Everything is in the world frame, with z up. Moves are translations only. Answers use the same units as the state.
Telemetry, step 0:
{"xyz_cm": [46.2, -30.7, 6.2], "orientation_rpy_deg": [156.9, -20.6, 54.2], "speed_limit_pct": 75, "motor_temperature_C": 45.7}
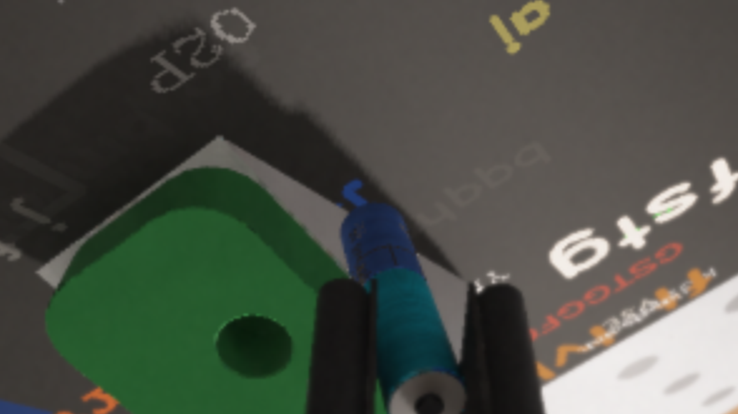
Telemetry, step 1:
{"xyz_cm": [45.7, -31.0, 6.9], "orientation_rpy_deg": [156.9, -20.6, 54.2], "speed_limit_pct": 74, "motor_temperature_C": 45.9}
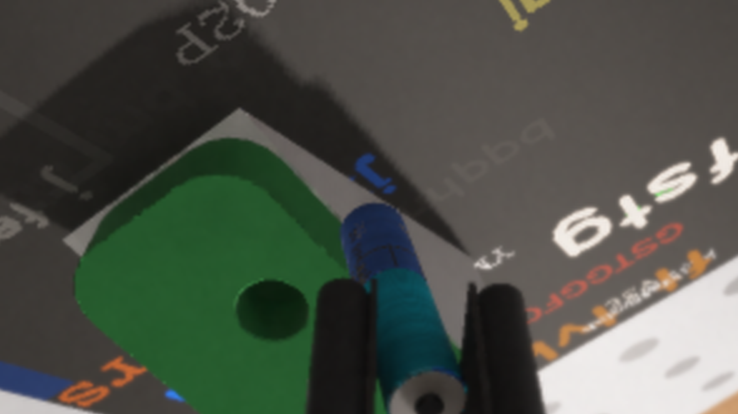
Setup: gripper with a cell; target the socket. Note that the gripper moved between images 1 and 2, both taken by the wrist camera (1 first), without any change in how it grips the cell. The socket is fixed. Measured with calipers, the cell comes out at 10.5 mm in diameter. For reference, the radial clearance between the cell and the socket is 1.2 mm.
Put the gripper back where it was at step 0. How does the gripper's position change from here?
[0.5, 0.3, -0.7]
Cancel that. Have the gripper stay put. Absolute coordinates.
[45.7, -31.0, 6.9]
